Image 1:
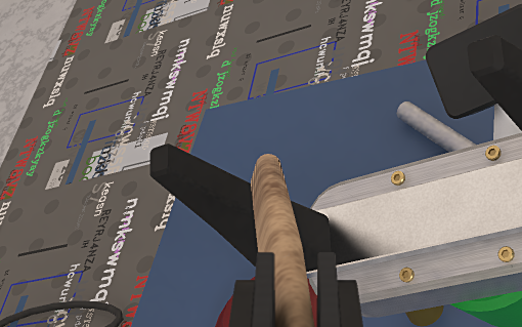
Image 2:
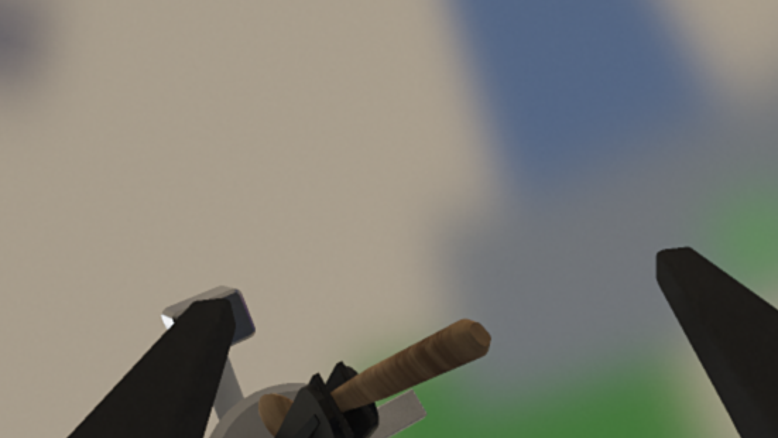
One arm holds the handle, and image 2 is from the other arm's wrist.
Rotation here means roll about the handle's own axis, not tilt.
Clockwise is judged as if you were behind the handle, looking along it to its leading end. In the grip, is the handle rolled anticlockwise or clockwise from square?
clockwise

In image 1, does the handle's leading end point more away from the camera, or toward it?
away

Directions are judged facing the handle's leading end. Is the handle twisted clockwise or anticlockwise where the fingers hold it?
anticlockwise
